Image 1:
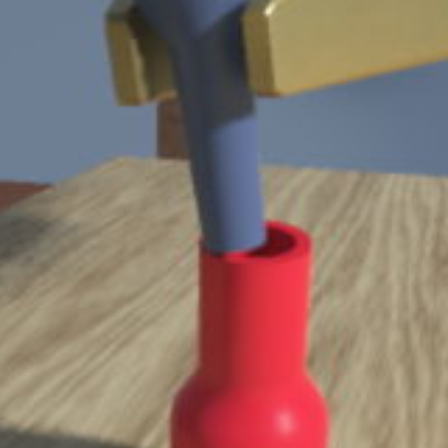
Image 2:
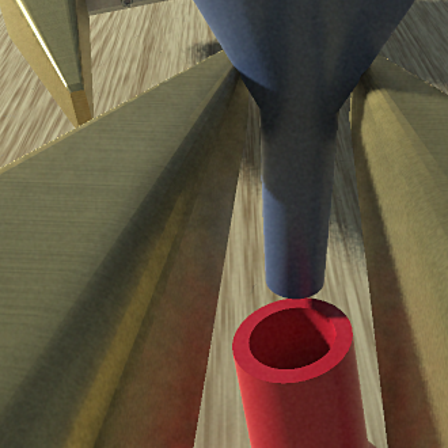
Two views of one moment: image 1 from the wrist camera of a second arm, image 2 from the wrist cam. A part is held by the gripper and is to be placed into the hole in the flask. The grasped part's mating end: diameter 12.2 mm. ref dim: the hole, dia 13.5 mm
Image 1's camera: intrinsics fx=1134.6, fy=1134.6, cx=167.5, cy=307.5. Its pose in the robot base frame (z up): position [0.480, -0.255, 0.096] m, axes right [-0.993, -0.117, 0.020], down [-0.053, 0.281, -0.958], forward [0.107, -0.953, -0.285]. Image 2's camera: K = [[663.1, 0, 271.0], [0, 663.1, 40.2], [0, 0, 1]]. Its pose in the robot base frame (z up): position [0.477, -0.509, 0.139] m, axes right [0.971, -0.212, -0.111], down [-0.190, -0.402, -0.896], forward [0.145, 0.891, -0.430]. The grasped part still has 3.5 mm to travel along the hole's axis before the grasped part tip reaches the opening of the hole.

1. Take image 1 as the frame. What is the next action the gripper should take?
Swing the part's rear end 8° right and 5° towards the camera, pivoting on its tip. Shift the part 3 mm right and 9 mm away from the camera. Then slide it straight in.
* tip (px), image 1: [234, 241]
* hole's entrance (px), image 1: [255, 240]
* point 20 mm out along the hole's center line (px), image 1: [259, 123]
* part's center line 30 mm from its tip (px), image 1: [210, 48]
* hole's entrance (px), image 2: [292, 336]
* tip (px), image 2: [294, 279]
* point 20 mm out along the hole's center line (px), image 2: [272, 221]
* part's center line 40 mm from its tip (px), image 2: [300, 50]
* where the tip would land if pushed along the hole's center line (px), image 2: [297, 297]
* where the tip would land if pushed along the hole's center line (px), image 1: [233, 262]
